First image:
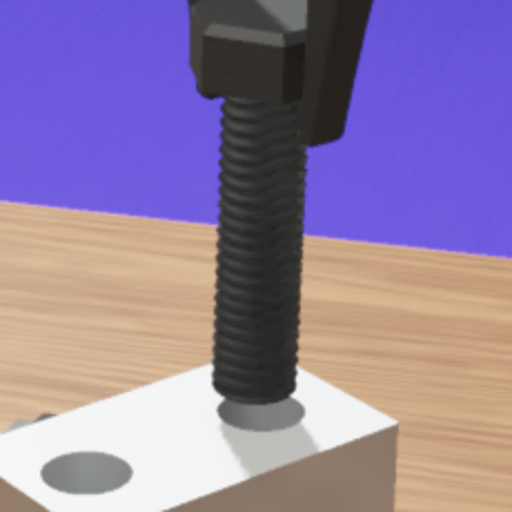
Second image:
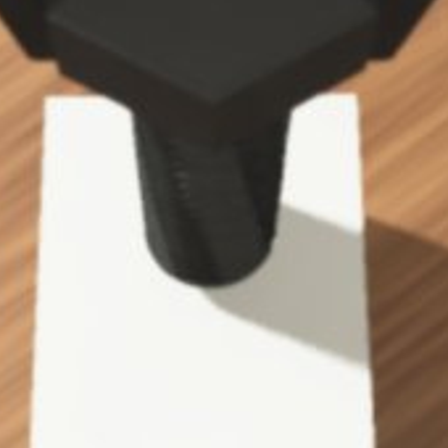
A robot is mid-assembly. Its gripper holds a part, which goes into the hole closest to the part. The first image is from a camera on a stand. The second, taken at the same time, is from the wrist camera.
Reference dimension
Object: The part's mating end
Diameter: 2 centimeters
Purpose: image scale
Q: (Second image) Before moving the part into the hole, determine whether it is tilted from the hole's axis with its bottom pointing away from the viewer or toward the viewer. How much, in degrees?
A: toward, 1 degree

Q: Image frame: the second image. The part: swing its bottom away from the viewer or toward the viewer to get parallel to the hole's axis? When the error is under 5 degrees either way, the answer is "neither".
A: neither

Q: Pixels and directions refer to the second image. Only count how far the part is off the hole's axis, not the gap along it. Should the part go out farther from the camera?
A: Yes

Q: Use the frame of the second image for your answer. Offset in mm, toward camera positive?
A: 2.4 mm
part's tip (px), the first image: (253, 387)
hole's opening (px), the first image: (261, 410)
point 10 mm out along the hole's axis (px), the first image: (261, 371)
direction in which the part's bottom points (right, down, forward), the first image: [-0.01, 0.90, 0.43]
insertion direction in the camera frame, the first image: [0.01, 0.90, 0.44]
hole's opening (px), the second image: (210, 224)
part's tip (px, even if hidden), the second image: (210, 225)
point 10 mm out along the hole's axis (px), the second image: (209, 203)
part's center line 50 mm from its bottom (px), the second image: (210, 88)
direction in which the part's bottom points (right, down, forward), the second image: [0.00, 0.44, 0.90]
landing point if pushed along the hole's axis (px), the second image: (211, 239)
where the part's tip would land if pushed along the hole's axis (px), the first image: (253, 414)
